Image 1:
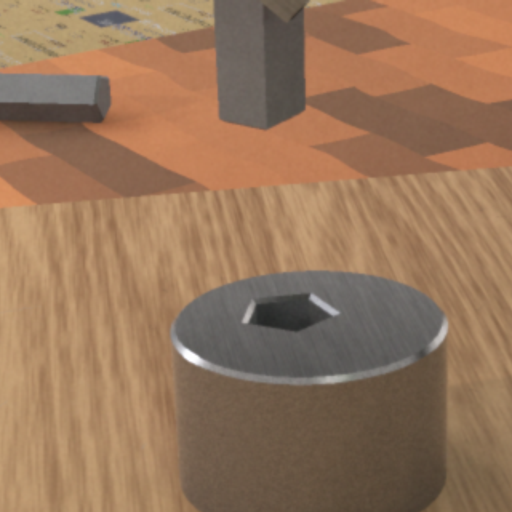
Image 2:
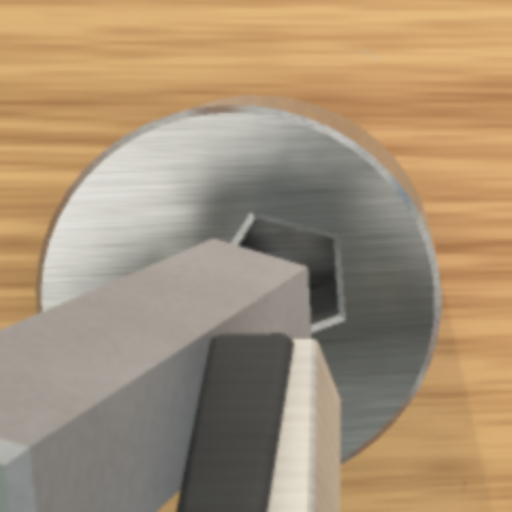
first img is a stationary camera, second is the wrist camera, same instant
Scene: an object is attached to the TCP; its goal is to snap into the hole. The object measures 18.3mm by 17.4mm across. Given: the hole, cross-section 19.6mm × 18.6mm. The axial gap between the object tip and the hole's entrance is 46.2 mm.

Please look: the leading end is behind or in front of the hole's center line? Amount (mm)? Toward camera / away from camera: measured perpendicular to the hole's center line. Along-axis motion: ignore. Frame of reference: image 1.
0.5 mm in front
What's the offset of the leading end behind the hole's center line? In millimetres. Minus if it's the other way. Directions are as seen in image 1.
-0.5
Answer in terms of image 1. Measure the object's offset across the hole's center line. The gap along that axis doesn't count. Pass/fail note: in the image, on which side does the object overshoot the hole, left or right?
Left
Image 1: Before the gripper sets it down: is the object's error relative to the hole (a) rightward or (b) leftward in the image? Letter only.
b
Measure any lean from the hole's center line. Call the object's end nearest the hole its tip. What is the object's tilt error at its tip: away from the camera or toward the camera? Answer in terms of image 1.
The tip is off by 10.1° away from the camera.
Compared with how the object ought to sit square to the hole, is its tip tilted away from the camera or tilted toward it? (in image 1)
Away from the camera
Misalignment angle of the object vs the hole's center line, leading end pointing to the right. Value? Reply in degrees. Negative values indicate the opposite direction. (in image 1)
-0.3
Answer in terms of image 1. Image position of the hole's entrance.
(288, 311)
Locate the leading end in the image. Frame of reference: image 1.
(260, 112)
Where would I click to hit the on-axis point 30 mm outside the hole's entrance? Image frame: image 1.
(284, 183)
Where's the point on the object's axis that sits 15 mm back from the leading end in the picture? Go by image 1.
(258, 47)
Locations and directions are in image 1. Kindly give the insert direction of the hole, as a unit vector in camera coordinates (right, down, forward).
[0.08, 0.90, 0.43]
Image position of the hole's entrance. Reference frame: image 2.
(280, 281)
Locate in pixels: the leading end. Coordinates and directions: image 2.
(246, 313)
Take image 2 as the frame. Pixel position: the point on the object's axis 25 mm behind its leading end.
(173, 362)
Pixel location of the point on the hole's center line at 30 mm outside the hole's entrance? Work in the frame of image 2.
(261, 322)
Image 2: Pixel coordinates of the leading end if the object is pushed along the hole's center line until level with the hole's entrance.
(279, 251)
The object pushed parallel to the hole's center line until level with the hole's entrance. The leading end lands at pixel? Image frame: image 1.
(267, 313)
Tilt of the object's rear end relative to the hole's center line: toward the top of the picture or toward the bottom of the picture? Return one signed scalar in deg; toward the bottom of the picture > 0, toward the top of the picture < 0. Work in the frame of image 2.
-0.9
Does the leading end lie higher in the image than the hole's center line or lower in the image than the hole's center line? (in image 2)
Higher
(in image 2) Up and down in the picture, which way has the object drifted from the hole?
Up
